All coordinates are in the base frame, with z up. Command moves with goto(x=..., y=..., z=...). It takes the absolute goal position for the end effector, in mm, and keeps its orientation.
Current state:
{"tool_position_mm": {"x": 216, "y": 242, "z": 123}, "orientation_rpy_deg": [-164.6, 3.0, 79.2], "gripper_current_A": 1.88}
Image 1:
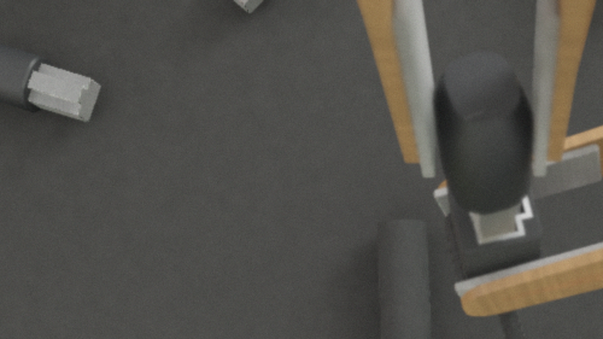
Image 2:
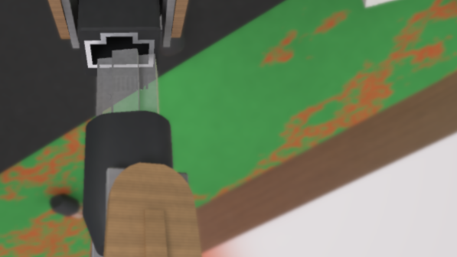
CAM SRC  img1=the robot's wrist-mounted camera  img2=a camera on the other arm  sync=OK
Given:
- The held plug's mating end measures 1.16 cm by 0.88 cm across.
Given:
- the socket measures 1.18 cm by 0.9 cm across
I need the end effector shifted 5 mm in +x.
goto(x=221, y=242, z=123)
